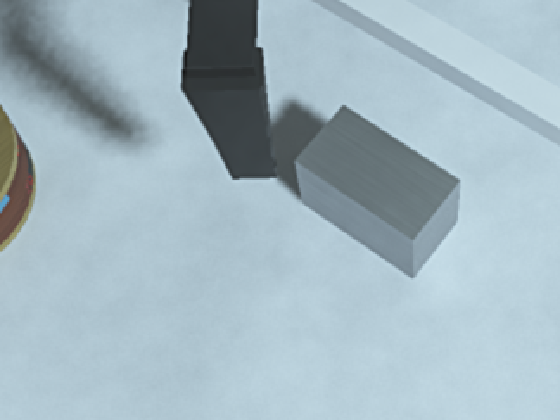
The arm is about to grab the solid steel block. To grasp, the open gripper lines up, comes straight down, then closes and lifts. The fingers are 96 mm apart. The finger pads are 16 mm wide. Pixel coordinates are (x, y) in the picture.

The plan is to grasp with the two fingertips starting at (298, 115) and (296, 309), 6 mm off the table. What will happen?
It slips out as the fingers close.
